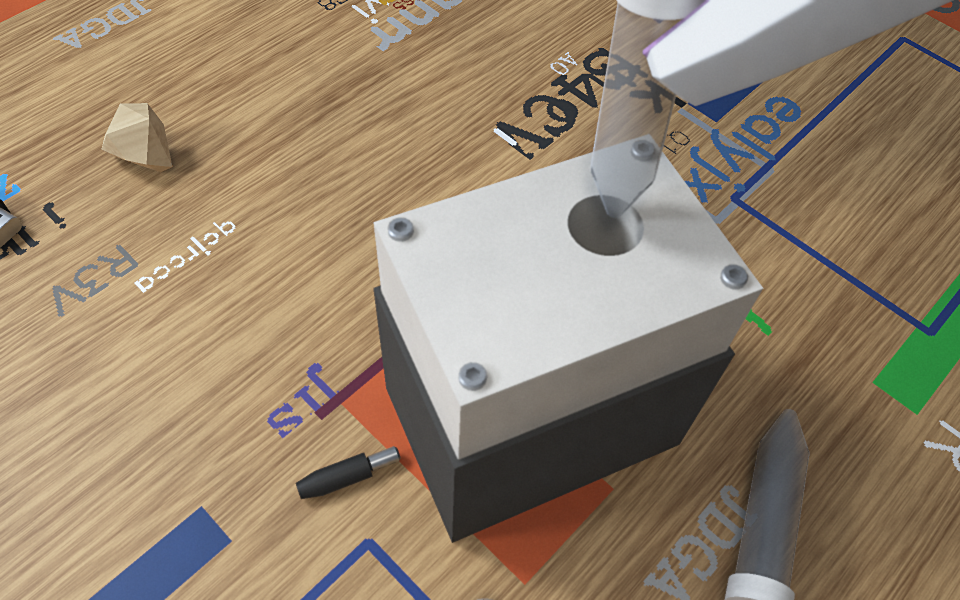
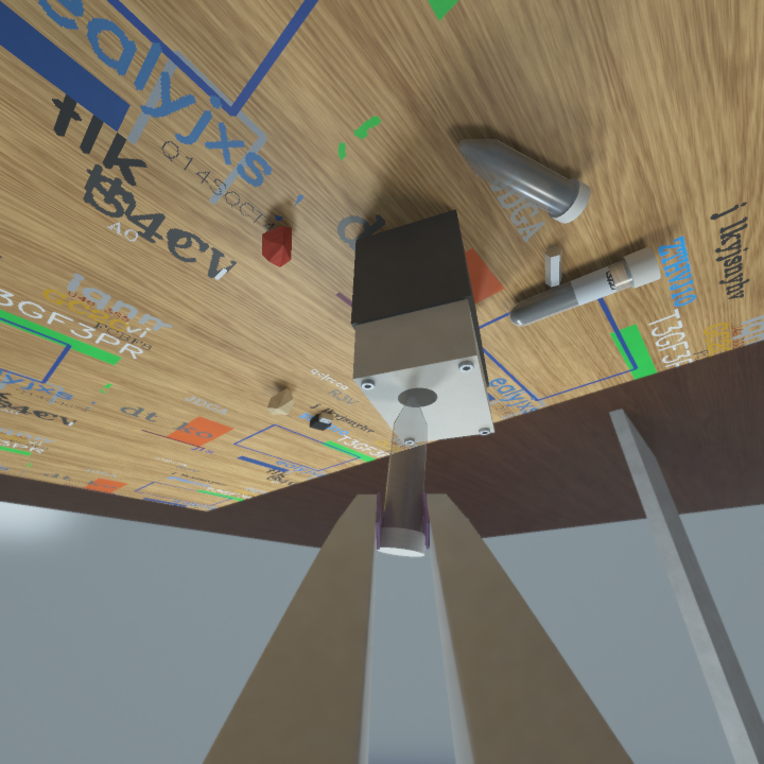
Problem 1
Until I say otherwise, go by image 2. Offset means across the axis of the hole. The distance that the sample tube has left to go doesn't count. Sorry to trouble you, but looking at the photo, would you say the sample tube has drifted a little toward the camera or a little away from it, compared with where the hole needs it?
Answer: toward
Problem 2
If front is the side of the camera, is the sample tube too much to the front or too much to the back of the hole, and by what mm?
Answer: Too much to the front, 3 mm.
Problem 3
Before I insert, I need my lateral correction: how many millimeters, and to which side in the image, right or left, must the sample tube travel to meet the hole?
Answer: 2 mm, right
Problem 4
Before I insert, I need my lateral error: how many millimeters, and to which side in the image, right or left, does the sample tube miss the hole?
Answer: 2 mm, left
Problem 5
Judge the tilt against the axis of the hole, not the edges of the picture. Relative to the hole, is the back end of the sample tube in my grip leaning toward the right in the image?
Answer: No
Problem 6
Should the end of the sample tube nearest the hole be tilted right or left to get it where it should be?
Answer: left
